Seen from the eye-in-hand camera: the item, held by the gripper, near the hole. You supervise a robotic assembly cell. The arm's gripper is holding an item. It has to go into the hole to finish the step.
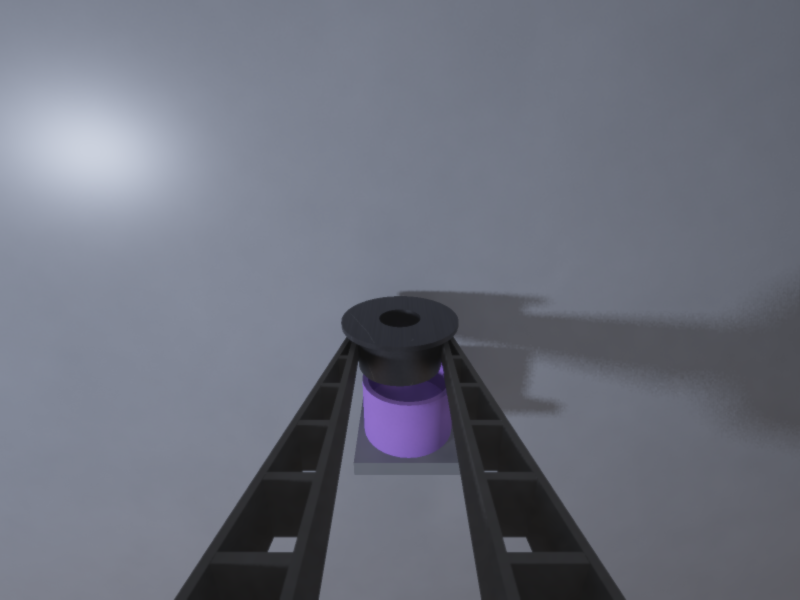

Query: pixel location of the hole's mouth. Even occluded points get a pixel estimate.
(408, 376)

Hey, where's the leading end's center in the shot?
(400, 361)

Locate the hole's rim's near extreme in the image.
(408, 401)

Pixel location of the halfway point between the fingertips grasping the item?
(399, 332)

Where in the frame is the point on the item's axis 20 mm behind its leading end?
(399, 318)

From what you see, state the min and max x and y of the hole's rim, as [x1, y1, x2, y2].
[367, 355, 448, 401]

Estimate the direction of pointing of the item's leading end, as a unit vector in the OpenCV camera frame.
[0.00, 0.92, 0.39]

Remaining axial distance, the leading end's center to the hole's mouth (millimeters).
8 mm

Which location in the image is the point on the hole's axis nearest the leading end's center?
(408, 360)

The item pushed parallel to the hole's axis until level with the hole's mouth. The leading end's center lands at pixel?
(400, 377)

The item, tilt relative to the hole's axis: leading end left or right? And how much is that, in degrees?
0 degrees

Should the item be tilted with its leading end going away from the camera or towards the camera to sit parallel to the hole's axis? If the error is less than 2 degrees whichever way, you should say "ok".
ok

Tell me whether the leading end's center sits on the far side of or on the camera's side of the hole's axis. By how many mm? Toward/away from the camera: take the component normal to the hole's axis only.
camera's side, 1 mm

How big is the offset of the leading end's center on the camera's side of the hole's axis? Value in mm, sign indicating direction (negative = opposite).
1
